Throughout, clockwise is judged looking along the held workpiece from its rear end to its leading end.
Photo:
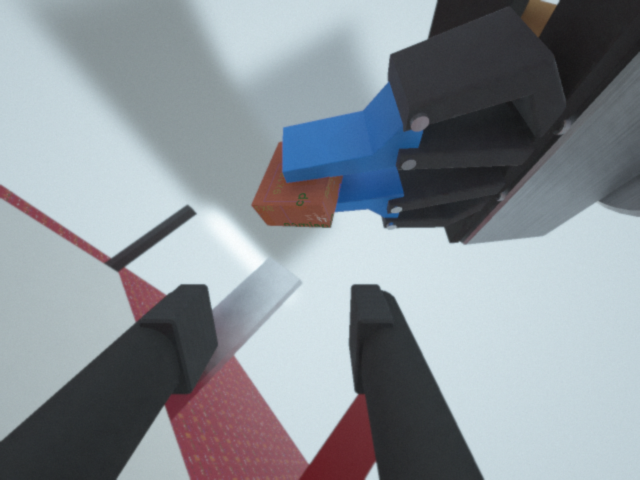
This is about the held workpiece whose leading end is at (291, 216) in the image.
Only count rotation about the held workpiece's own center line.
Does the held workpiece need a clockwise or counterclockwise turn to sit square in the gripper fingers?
Counterclockwise
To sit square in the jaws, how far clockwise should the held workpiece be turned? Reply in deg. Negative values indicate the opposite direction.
-9
